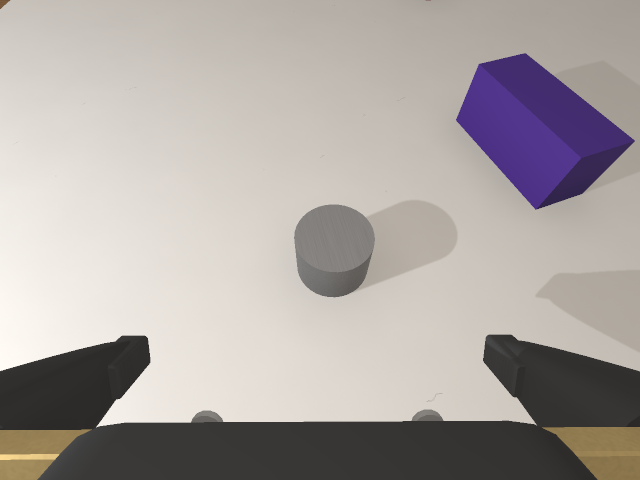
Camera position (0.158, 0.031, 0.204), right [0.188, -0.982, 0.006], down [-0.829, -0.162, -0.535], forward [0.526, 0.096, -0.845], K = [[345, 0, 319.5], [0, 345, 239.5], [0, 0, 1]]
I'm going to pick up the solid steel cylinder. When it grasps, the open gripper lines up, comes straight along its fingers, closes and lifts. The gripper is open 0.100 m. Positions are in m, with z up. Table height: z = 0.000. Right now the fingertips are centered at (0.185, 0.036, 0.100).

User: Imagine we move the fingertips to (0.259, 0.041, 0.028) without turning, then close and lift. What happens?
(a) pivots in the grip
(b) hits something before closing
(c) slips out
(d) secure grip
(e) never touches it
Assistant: d
